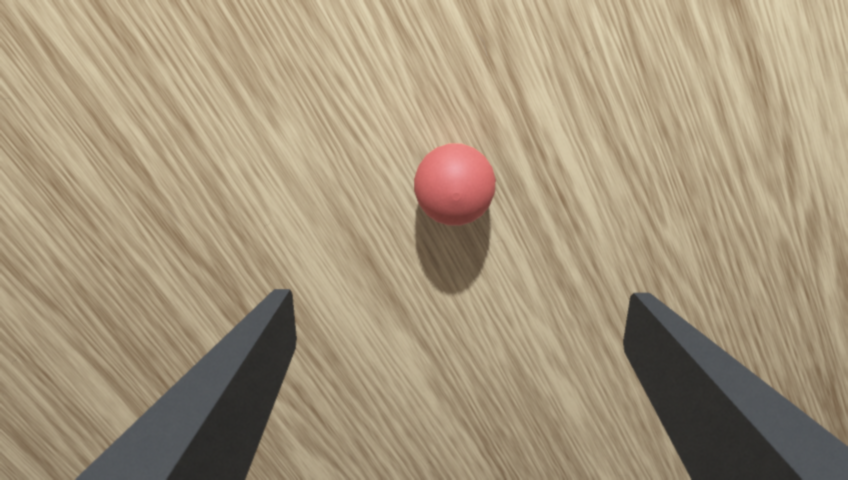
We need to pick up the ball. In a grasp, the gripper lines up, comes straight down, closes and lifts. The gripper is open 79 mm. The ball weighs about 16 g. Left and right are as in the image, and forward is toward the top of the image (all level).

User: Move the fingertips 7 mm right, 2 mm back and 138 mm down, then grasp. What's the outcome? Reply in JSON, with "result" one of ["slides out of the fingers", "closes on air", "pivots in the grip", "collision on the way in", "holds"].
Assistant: {"result": "holds"}
